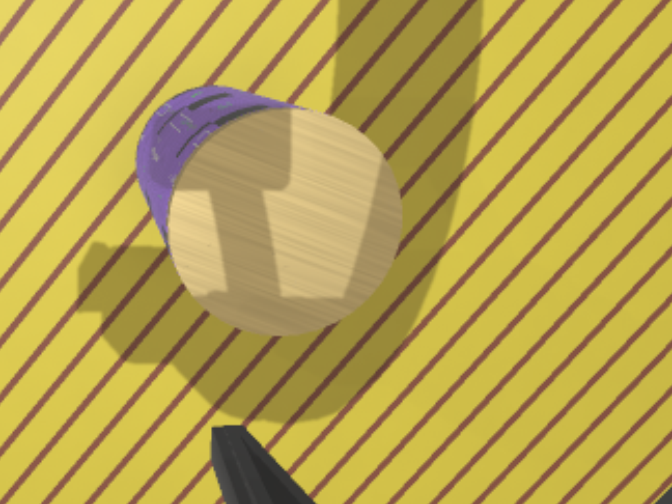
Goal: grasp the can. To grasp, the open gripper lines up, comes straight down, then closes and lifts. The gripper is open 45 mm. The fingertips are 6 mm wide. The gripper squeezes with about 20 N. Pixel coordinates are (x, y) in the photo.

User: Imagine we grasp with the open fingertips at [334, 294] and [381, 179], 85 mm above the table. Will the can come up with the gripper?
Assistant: No.
